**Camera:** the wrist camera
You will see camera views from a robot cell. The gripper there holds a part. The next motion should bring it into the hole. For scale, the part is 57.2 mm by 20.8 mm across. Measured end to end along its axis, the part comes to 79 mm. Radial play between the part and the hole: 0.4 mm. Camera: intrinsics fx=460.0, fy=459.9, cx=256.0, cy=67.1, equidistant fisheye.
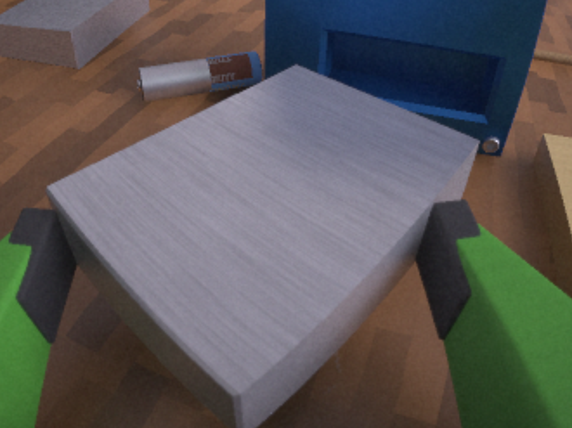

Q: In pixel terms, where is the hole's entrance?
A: (408, 77)

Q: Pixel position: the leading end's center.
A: (376, 130)

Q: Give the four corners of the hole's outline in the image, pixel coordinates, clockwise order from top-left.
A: (326, 34), (500, 62), (484, 118), (322, 90)

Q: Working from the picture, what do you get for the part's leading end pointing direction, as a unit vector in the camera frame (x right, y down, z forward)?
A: [0.70, -0.32, 0.63]

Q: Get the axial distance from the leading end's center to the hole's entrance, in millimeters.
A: 33.1 mm

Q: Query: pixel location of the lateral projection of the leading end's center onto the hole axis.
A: (402, 135)

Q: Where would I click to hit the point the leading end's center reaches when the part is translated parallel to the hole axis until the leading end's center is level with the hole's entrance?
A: (386, 74)

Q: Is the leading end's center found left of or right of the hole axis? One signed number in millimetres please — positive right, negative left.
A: -7.5

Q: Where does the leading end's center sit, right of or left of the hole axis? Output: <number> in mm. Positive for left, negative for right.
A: +7.5

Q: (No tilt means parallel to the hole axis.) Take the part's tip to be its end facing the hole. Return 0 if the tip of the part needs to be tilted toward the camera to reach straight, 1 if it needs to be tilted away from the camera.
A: 0

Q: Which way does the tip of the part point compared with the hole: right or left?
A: Right

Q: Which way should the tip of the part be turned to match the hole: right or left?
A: Left

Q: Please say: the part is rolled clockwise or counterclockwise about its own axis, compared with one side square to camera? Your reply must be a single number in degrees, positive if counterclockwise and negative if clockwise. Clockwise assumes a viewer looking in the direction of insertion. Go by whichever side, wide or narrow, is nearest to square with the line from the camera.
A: +34

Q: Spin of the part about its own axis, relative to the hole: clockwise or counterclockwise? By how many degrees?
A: Counterclockwise, 1°
